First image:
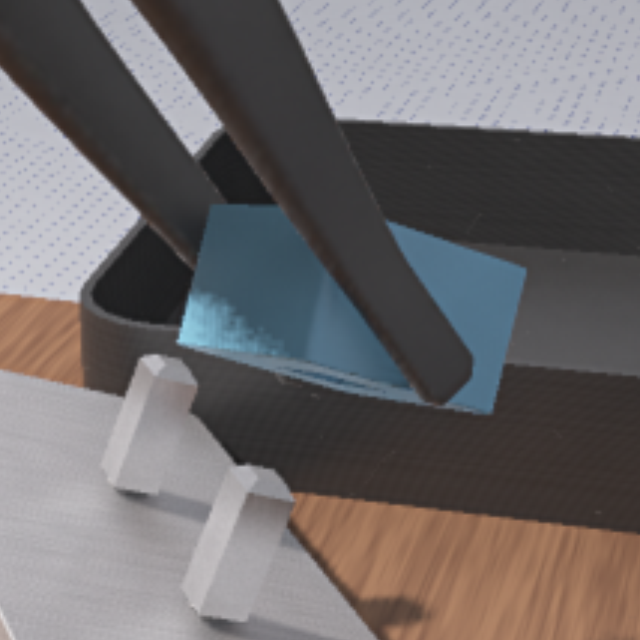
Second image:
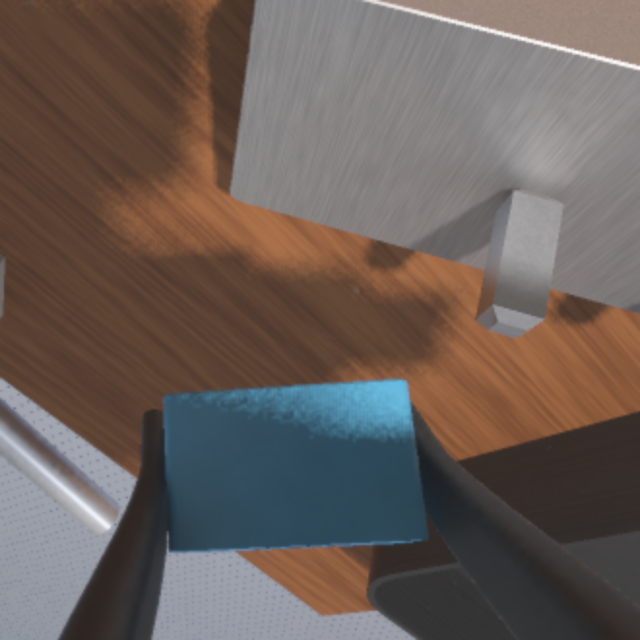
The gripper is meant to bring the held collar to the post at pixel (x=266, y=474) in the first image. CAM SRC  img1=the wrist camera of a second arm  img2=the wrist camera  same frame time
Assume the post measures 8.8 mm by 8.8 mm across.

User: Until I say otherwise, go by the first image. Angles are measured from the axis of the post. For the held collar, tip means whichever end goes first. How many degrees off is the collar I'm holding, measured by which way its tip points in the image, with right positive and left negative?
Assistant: 9°
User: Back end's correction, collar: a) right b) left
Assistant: a
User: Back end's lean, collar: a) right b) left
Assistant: b
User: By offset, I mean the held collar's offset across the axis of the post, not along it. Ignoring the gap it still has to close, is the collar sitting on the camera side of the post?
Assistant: Yes
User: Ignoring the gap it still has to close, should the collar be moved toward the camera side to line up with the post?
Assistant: No
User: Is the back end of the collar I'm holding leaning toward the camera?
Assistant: No.
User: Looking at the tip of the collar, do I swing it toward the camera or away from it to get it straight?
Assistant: Away
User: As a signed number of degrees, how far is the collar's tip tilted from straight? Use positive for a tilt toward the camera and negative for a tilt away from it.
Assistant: +18°
